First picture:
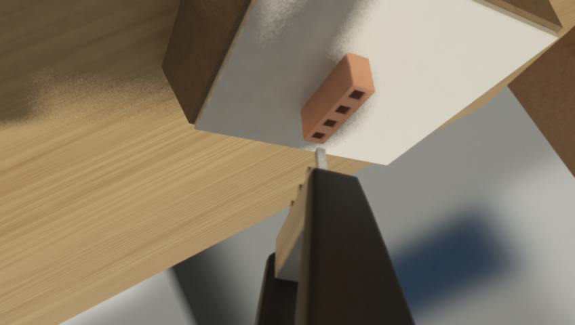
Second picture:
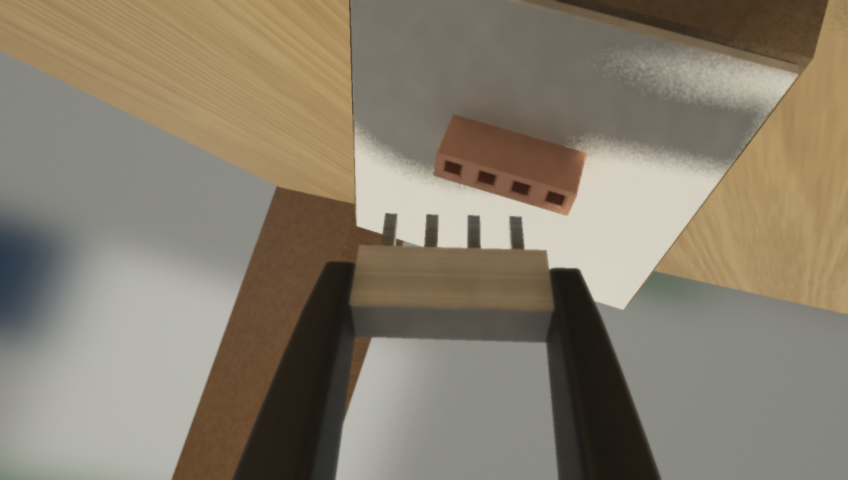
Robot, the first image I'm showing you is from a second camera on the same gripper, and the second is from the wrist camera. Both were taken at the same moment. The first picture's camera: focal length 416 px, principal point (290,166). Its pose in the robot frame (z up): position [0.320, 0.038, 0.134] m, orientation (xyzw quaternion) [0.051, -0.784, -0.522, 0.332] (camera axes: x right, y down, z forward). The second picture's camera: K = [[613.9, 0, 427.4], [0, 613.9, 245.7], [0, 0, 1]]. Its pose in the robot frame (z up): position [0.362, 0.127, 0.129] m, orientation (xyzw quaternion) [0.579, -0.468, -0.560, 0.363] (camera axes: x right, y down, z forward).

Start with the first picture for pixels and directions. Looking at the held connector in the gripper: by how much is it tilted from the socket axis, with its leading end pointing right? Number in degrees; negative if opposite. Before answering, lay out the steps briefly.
Leading end at (305,178)
10 mm back along its center line: (307,203)
If it were straight, that would be at (308,209)
The difference has a component of 0.7 px left
At about 3.45 px/mm, that's 0.7 / 3.45 = 0.2 mm
Its tail end leans asin(0.2 / 10) = 1° that way, so its leading end points right
Answer: +1
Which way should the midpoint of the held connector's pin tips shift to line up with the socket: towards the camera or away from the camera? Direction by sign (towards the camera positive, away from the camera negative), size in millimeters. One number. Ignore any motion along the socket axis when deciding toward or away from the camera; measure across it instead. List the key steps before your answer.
The first picture: leading end at (305,178), socket at (336,117)
The second picture: leading end at (453,219), socket at (502,184)
Let g be the gap along the axis, d the offset away from the first picture's camera, and s the offset to the right in the first picture
s ≈ -11.7 mm
In the first picture it looks 16.9 mm out along the axis: 0.83 g + 0.56 d + 0.03 s = 16.9
In the second picture it looks -7.1 mm across the axis (right is positive): -0.83 d + 0.56 s = -7.1
Solving: g = 20.3 mm, d = 0.7 mm
Answer: +0.7
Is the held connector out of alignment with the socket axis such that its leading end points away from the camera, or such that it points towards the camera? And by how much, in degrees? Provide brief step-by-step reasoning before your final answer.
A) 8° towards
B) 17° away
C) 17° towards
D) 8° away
Leading end at (305,178)
10 mm back along its center line: (307,203)
If it were straight, that would be at (308,209)
The difference has a component of 4.0 px towards the camera
At about 1.33 px/mm, that's 4.0 / 1.33 = 3.0 mm
Its tail end leans asin(3.0 / 10) = 17° that way, so its leading end points away from the camera
Answer: B
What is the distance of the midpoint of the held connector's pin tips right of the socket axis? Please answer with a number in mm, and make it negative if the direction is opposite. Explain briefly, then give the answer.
Leading end at (305,178), socket at (336,117)
Gap along the axis ≈ 20.3 mm
Pushed straight in, it lands at (300,123)
Its miss has a component of 36.0 px left
Scale that way ≈ 3.09 px/mm
Offset = 36.0 / 3.09 = 11.7 mm
Answer: -11.7
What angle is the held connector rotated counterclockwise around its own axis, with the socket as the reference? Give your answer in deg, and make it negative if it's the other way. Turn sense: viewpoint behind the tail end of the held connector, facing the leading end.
+7
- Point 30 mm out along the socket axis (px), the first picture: (348,203)
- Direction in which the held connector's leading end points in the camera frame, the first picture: [0.00, -0.70, 0.71]
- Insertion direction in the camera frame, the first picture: [-0.07, -0.88, 0.47]
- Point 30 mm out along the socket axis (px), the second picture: (466,294)
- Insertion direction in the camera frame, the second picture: [0.31, -0.78, 0.55]
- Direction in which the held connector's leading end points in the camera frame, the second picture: [0.04, -0.72, 0.70]
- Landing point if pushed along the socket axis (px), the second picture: (479,147)
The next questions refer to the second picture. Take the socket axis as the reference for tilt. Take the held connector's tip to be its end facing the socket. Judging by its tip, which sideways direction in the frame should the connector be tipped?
Right
